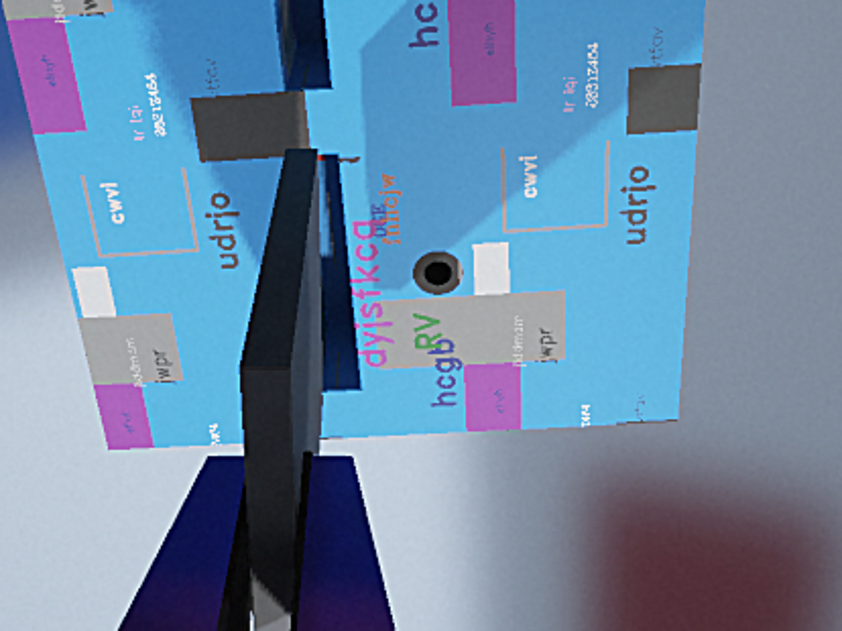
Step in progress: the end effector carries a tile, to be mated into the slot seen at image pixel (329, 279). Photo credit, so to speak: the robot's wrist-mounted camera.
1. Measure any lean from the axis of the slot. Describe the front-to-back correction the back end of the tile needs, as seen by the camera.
Leaning away from the camera
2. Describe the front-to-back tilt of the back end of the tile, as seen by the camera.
Leaning toward the camera
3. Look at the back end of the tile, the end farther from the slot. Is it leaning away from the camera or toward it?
Toward it
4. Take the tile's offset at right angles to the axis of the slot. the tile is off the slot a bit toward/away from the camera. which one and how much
toward, 6.2 mm
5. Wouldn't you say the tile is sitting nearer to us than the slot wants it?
Yes
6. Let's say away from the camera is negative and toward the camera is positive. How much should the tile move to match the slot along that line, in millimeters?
-6.2 mm
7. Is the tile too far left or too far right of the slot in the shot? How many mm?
Left, 3.0 mm
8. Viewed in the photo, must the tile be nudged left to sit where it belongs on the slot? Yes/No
No
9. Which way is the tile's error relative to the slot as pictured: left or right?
Left
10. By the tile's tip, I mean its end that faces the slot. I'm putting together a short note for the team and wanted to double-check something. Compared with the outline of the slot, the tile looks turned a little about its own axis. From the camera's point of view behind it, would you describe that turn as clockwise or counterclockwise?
Clockwise
